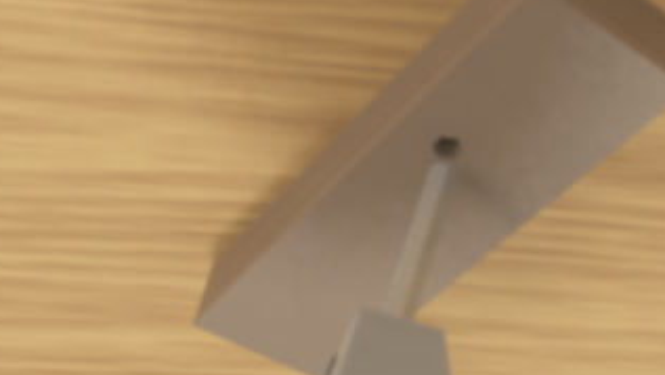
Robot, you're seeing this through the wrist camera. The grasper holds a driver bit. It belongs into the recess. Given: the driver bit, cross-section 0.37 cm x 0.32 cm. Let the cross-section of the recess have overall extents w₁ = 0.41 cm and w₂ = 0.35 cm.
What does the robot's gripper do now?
Swing the driver bit's tail end 7 degrees to the right, pivoting on its tip. Twist it 15 degrees clockwise, as seen from its tail end. Move the driver bit 2 mm toward the viewer. Then guide it straight in.
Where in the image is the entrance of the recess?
(447, 148)
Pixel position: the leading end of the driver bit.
(444, 172)
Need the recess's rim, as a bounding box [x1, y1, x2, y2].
[432, 136, 463, 159]
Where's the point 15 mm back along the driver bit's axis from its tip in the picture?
(415, 262)
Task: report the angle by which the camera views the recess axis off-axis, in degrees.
45
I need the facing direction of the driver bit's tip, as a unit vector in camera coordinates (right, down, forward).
[0.12, -0.69, 0.72]
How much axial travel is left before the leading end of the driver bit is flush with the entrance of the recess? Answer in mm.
2 mm
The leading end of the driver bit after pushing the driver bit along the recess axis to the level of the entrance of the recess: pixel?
(446, 161)
